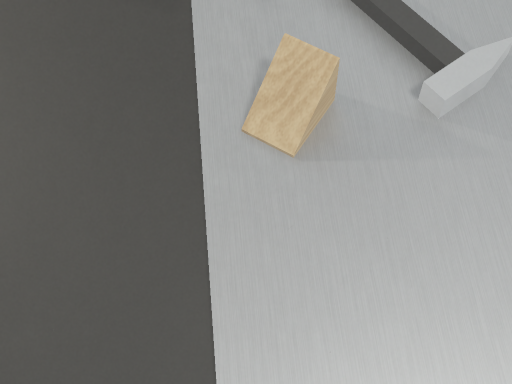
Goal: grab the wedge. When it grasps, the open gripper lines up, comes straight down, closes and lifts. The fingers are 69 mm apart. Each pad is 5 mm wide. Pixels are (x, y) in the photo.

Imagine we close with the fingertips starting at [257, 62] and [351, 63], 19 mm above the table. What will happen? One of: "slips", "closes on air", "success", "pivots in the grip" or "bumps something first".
slips
